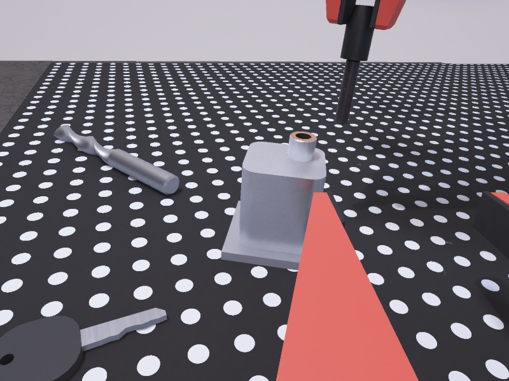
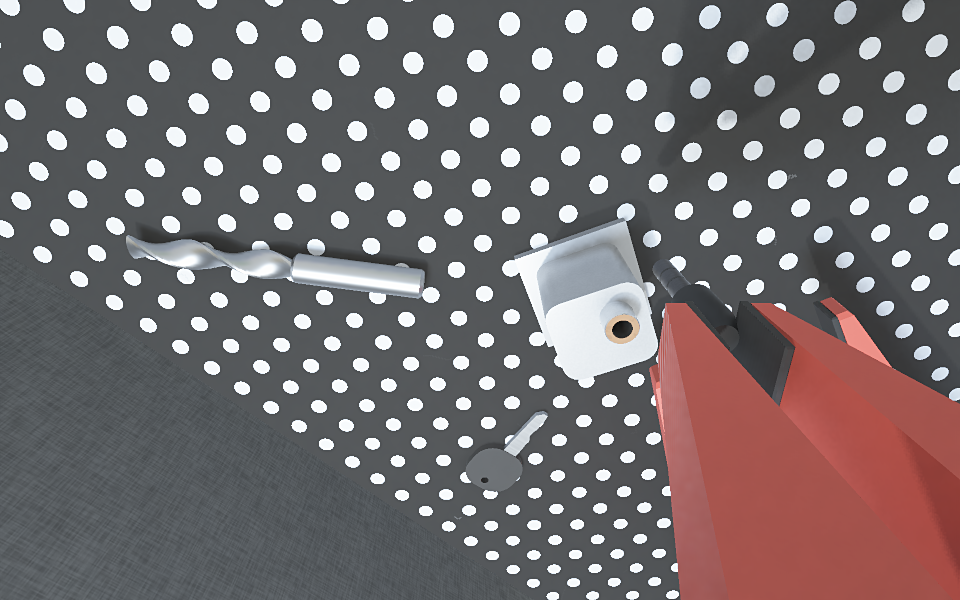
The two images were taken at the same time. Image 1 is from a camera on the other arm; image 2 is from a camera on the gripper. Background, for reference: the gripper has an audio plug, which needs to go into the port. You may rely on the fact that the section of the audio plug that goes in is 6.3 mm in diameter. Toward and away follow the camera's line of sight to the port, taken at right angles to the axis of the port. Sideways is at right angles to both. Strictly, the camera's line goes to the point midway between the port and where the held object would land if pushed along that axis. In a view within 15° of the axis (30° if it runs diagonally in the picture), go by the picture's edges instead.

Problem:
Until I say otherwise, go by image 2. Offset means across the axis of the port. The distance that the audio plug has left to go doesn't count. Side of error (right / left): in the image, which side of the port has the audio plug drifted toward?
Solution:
Right
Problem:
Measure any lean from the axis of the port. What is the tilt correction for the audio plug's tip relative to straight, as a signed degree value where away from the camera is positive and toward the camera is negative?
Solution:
-3°
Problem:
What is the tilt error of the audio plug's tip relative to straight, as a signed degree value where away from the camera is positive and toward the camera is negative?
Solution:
+3°
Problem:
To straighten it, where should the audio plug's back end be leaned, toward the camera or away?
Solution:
It should be leaned away from the camera.
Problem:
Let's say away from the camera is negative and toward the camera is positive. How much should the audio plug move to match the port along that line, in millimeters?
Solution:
-14.7 mm
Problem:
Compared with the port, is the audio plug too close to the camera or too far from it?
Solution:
Too close
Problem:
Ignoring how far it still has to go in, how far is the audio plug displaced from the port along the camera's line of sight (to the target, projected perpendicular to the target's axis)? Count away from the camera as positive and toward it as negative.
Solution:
-14.7 mm
